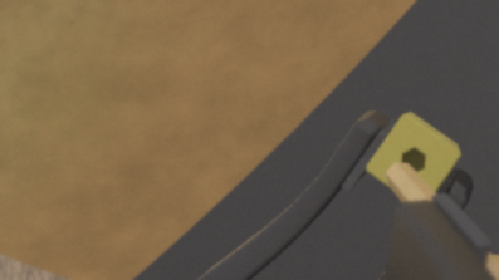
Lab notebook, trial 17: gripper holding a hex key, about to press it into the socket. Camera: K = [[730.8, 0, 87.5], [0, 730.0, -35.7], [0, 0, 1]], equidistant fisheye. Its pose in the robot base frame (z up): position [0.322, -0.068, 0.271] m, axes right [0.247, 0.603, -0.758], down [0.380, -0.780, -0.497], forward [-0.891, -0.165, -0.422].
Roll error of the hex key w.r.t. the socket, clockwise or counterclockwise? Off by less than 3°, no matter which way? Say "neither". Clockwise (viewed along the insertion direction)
Counterclockwise
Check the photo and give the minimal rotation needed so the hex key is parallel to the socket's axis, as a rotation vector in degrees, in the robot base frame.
[2, -27, -2]
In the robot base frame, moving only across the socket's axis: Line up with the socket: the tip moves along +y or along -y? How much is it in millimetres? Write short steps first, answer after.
Move right ≈ 1.8 mm, along [0.59, 0.68, -0.43]
Move toward the bottom of the picture ≈ -0.1 mm, along [0.55, -0.73, -0.40]
y: 1.8 × 0.68 + -0.1 × -0.73 = 1.3 mm
Answer: +y, 1.3 mm
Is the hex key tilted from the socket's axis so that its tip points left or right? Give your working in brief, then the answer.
Tip at (398, 173)
10 mm back along its center line: (415, 194)
If it were straight, that would be at (394, 179)
The difference has a component of 21.0 px right
At about 5.87 px/mm, that's 21.0 / 5.87 = 3.6 mm
Its tail end leans asin(3.6 / 10) = 21° that way, so its tip points left
Answer: Left
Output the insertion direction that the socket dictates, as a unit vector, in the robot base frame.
[-0.59, 0.00, -0.81]
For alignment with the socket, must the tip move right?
Yes
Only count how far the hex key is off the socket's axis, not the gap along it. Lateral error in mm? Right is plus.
-1.8 mm
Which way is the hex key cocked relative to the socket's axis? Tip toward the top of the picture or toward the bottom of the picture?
Up
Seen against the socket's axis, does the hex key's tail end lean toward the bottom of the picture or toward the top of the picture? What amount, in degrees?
Down, 16°
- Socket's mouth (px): (413, 161)
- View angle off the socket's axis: 5°
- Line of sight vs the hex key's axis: 28°
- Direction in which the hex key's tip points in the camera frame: [0.10, -0.08, 0.99]
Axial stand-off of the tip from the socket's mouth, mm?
Hard to tell from nearly end-on: about 18 to 35 mm. A side view would settle it.
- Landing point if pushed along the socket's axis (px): (404, 162)
